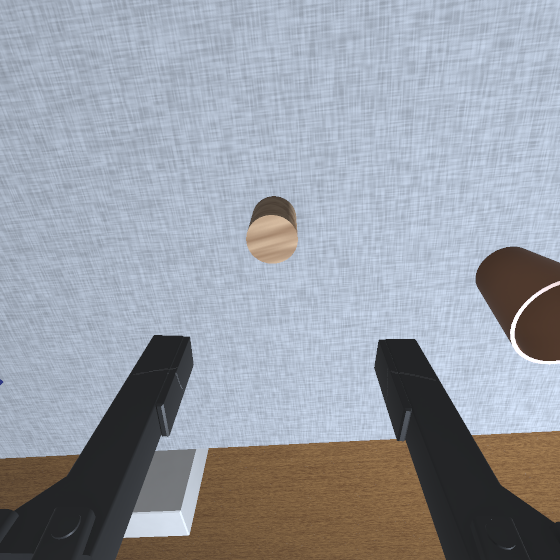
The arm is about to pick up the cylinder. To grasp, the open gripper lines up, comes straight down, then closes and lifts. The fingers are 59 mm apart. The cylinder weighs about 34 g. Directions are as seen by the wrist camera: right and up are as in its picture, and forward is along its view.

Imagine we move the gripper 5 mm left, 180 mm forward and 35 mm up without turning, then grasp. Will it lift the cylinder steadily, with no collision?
No.
